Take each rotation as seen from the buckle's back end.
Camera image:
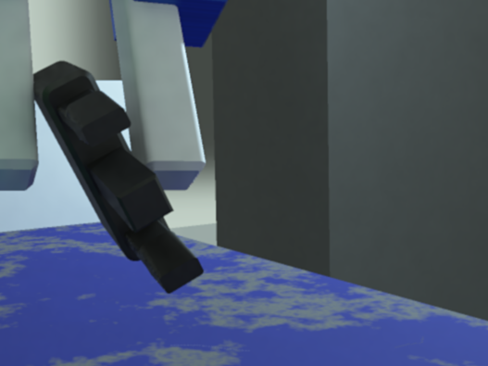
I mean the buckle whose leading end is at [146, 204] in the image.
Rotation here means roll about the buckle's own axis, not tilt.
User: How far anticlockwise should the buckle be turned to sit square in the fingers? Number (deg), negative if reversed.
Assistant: +30
